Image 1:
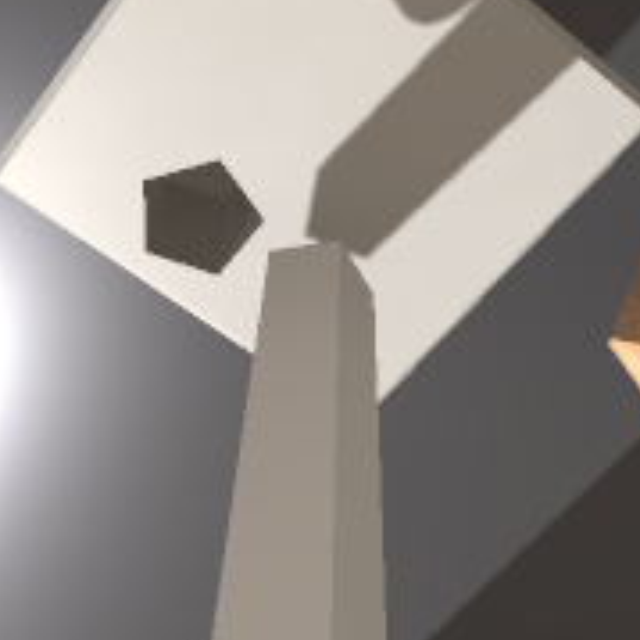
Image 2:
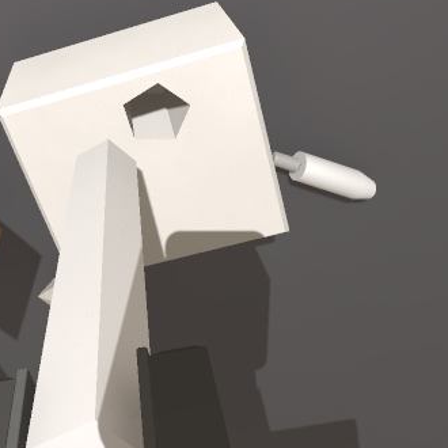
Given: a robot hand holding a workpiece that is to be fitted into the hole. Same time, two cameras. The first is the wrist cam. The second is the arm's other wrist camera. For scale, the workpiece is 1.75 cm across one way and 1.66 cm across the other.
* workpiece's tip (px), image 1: x=314, y=286
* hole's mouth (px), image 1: x=198, y=218
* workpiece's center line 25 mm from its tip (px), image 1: x=306, y=398
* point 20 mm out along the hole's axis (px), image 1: x=188, y=277
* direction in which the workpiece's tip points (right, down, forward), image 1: [0.09, -0.46, 0.89]
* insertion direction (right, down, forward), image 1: [0.00, -0.36, 0.93]
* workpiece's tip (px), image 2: x=105, y=167
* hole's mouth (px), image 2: x=156, y=114
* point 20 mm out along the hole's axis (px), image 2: x=164, y=151
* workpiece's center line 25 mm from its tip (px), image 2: x=103, y=216
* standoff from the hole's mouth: 11.0 mm
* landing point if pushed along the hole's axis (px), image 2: x=105, y=146
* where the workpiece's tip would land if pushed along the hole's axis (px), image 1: x=310, y=253
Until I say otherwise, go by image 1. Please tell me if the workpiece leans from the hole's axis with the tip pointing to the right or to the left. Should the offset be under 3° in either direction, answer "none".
right
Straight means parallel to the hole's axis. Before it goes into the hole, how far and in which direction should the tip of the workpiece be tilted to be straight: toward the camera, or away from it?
6° away from the camera
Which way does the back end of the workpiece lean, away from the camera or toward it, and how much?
Away from the camera, 6 degrees.
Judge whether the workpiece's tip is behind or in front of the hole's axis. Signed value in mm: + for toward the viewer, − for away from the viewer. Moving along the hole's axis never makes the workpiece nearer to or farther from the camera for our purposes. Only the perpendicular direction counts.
-5.8
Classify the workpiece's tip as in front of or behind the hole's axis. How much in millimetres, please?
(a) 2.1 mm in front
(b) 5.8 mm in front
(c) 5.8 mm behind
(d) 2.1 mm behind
c
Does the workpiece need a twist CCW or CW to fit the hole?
It needs a 4° twist CCW.
